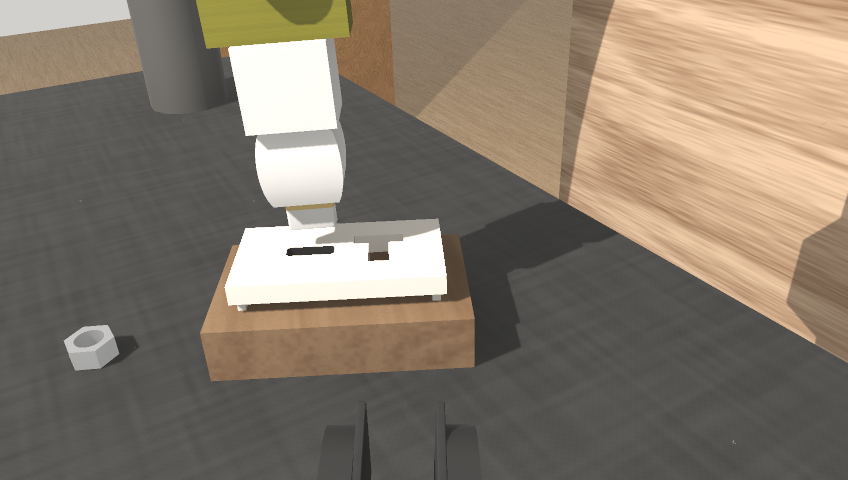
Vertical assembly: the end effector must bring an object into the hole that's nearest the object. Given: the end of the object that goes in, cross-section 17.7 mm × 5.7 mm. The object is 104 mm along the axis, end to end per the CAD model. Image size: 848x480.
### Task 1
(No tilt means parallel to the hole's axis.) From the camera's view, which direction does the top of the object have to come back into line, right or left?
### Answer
Right
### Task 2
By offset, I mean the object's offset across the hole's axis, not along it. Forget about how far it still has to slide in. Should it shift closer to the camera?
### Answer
Yes
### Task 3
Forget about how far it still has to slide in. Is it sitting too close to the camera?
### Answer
No
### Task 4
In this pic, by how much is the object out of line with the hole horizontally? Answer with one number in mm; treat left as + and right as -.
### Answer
-2.4 mm
